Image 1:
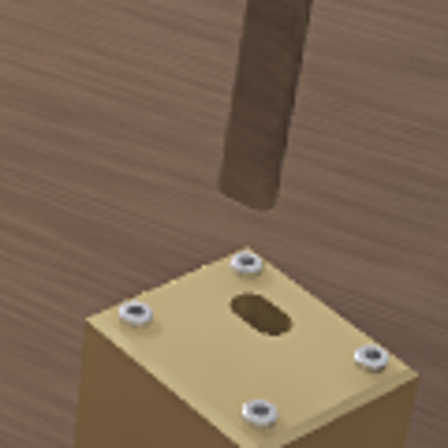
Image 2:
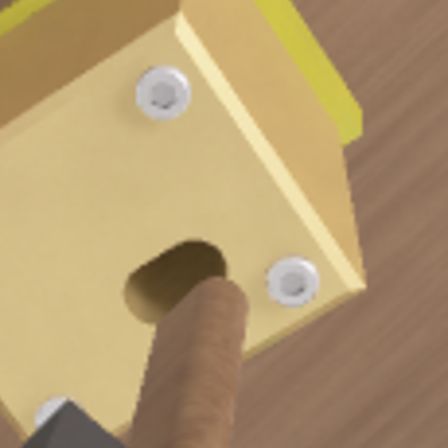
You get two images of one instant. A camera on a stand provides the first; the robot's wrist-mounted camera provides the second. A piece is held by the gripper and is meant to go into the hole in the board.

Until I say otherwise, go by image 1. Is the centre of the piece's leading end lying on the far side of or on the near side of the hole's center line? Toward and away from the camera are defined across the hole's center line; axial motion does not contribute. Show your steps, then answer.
Image 1: tip at [246, 193], hole at [261, 314]
Image 2: tip at [201, 322], hole at [175, 282]
Let g be the gap along the axis, d the offset away from image 1's camera, and s the offset to the right in image 1
s ≈ -5.0 mm
In image 1 it looks 17.9 mm out along the axis: 0.8 g + 0.6 d + 0.01 s = 17.9
In image 2 it looks 2.6 mm across the axis (right is positive): 0.99 d - 0.16 s = 2.6
Solving: g = 21.1 mm, d = 1.8 mm
Answer: Far side
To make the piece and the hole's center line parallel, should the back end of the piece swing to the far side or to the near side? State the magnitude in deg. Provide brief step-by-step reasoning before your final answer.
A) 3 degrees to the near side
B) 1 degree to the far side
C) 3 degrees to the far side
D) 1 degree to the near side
If it were straight, the piece would be seen about 56° from end-on
It's seen about 53° from end-on
Its back end leans 56 - 53 = 3° to the near side, so its tip points to the far side
Answer: C
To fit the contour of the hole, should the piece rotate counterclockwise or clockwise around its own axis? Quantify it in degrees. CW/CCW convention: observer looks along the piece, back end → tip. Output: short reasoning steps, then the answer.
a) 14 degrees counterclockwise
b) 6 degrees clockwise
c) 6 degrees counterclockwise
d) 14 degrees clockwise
Across its tip, its midline runs from [219, 179] to [273, 207]
Matched to the hole, that would run from [225, 176] to [268, 210]
So it's rolled about 14° counterclockwise
Answer: d
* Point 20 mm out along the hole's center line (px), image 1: [276, 210]
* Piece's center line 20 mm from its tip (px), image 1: [264, 86]
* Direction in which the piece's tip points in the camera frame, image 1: [-0.10, 0.78, 0.61]
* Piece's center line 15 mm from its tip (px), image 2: [187, 392]
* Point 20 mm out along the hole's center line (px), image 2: [169, 361]
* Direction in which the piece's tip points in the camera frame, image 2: [0.12, -0.38, 0.92]
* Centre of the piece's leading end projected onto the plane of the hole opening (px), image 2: [204, 242]
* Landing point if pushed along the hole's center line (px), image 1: [230, 302]
